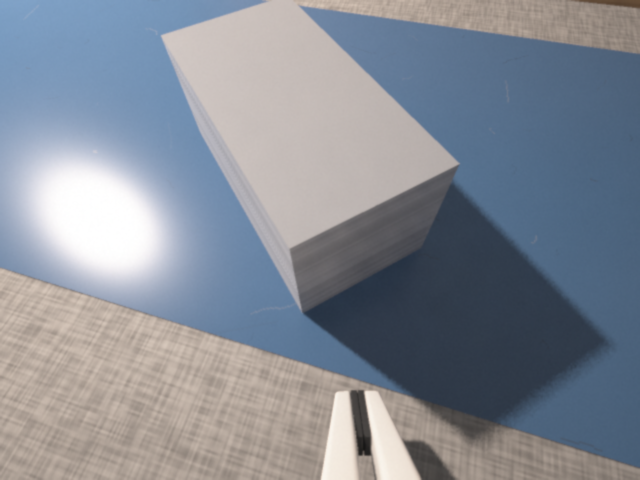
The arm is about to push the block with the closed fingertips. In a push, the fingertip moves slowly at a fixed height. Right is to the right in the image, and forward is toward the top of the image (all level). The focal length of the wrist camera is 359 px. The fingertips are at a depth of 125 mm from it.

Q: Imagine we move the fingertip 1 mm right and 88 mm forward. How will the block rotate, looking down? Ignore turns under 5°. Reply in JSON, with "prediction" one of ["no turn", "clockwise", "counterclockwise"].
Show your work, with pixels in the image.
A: The push goes from (357, 398) to (349, 195).
In the image, it goes mostly up.
The center of mass is at (294, 144). Projected to the push's height, it's at (296, 166).
The push's line passes right of the center of mass.
Pushing up, right of the center of mass, turns it counterclockwise.
Answer: {"prediction": "counterclockwise"}

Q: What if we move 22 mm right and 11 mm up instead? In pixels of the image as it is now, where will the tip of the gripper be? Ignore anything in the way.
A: (427, 394)
